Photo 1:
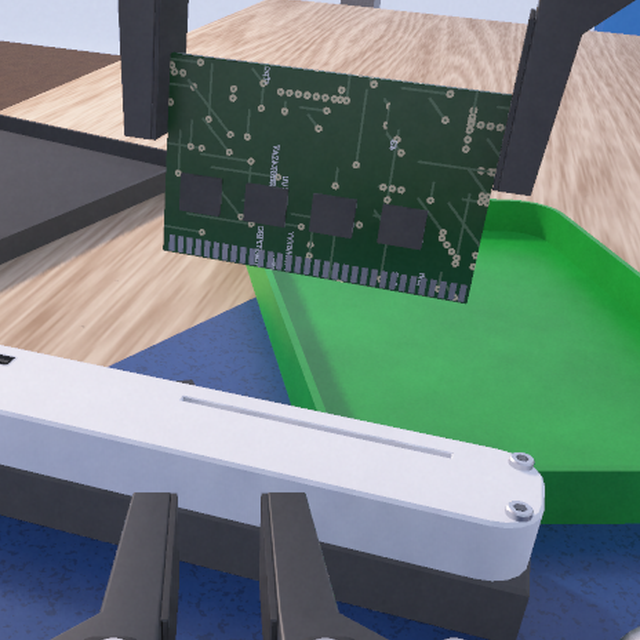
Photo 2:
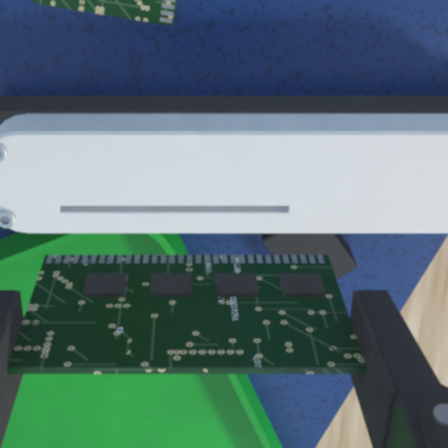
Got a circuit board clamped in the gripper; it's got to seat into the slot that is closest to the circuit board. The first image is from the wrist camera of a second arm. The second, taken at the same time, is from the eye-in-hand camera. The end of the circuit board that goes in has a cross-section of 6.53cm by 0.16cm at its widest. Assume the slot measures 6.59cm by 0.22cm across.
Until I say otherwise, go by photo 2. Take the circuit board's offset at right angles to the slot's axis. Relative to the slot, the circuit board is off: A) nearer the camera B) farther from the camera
A
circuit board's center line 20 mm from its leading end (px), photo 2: (186, 306)
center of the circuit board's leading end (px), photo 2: (186, 257)
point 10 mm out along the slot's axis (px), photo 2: (173, 225)
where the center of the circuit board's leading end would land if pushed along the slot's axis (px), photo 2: (186, 183)
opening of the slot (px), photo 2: (173, 209)
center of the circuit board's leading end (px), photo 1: (309, 275)
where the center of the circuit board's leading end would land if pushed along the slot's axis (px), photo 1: (289, 439)
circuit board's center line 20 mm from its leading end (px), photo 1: (321, 181)
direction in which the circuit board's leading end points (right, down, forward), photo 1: [-0.07, 0.86, 0.50]
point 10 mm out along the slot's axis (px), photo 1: (317, 389)
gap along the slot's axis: 40.8 mm
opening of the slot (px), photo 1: (312, 425)
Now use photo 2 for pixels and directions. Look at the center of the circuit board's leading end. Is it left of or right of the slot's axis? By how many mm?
3.5 mm right
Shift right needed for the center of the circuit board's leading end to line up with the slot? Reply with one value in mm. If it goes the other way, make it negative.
-3.5
